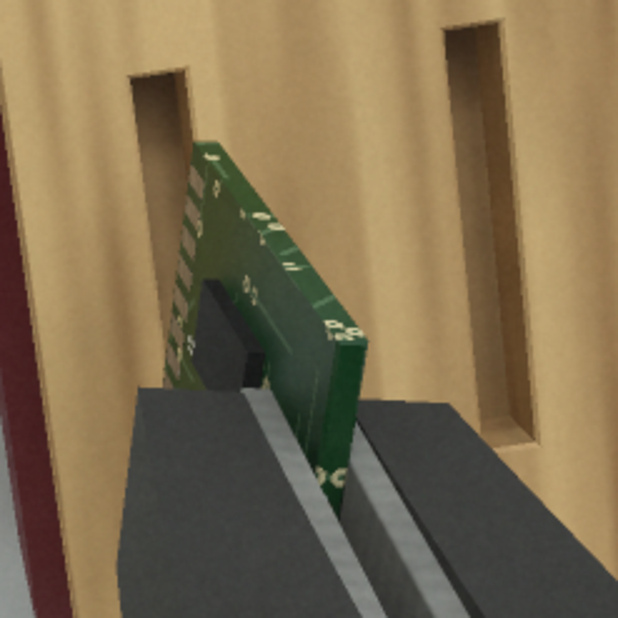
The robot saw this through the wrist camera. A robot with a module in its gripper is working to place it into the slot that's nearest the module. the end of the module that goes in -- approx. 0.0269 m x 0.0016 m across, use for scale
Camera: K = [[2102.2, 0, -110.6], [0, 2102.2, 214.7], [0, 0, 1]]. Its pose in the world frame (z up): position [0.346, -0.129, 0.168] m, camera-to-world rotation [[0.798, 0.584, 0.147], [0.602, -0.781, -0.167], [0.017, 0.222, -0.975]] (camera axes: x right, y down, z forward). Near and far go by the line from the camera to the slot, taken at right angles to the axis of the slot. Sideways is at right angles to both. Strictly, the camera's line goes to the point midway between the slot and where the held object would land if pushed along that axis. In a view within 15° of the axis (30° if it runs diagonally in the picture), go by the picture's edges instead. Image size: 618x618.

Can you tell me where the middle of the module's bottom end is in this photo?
(179, 340)

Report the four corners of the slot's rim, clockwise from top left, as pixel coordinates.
(130, 79), (185, 71), (236, 488), (183, 496)

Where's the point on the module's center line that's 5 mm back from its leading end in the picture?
(196, 371)

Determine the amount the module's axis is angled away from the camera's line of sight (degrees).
26

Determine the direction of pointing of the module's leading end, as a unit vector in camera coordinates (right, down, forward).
[-0.08, -0.34, 0.94]

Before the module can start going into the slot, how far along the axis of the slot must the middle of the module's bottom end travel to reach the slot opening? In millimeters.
5.1 mm

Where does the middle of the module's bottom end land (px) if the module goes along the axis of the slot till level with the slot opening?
(168, 318)

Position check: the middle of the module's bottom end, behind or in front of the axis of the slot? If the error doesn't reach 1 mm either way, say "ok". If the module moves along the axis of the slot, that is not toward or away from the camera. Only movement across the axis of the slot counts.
behind

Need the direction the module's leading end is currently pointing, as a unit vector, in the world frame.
[-0.13, 0.06, -0.99]

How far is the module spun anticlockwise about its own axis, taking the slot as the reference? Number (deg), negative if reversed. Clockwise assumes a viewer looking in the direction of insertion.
-13

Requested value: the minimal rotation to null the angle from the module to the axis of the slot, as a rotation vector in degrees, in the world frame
[-3, -7, 0]

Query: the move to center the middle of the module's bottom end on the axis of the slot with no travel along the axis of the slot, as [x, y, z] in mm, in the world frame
[-0.4, 2.3, 0.0]

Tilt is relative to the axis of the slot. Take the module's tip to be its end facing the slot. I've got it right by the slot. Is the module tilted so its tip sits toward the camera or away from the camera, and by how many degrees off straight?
Tip toward the camera, 8°

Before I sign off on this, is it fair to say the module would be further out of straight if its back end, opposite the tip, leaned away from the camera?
Yes

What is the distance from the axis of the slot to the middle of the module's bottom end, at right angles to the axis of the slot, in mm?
2.3
